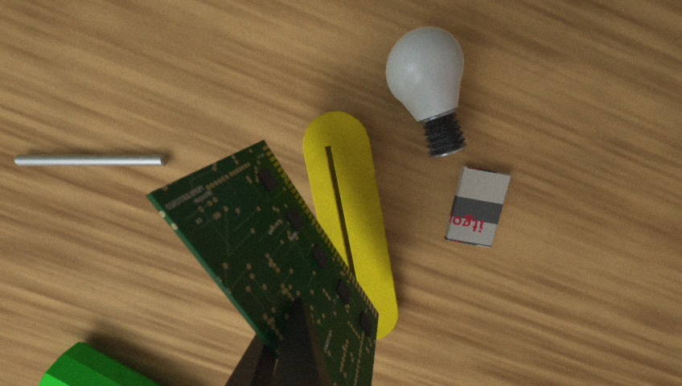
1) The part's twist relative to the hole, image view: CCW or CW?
CCW

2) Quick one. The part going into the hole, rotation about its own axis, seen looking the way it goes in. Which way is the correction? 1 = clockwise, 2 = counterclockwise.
1

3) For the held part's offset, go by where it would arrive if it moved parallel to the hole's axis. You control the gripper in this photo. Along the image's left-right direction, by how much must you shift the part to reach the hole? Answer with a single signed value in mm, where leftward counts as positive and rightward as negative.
-8.2 mm

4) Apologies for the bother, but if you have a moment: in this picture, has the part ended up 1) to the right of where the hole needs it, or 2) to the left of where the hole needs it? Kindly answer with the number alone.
2

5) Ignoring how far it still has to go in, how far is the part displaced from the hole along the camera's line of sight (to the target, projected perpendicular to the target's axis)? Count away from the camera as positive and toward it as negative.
-6.4 mm

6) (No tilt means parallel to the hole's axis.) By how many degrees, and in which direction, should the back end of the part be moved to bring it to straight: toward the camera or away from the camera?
12°, toward the camera

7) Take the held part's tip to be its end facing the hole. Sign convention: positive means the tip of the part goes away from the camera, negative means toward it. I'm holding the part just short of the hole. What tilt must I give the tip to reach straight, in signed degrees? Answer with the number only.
12

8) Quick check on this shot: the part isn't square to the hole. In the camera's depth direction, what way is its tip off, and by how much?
Toward the camera, 12°

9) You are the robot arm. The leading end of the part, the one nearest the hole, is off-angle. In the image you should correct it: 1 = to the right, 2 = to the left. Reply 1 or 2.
2

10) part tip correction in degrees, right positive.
-10

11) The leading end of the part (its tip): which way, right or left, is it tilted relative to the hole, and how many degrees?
Right, 10°
